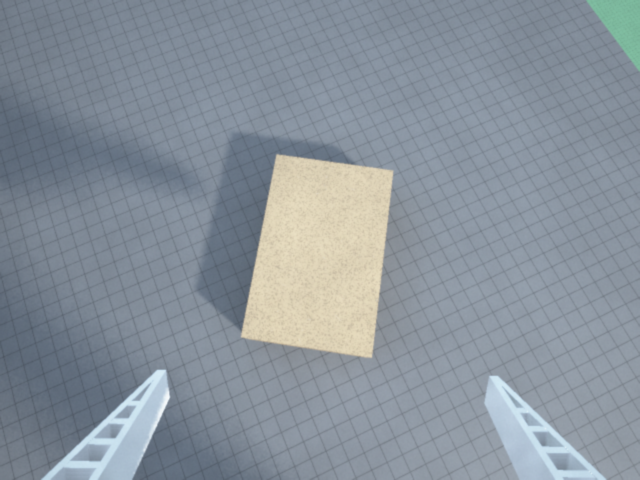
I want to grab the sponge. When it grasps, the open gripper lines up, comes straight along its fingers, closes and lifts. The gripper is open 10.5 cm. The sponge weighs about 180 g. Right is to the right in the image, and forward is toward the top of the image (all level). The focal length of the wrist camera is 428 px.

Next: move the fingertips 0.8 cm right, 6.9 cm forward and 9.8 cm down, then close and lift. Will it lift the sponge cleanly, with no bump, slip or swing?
Yes.
